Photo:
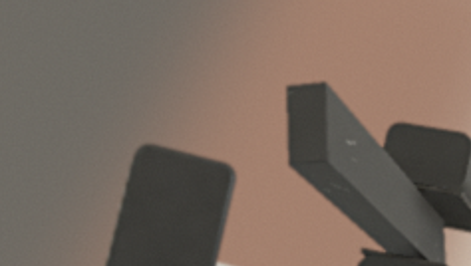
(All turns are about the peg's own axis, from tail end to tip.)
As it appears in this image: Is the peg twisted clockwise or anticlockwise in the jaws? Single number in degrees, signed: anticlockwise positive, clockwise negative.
14.8
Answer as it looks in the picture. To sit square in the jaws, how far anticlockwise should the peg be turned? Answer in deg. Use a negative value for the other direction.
-14.8
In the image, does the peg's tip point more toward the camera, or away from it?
Toward
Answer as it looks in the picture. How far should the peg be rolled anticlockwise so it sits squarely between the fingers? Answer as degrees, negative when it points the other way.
-14.8
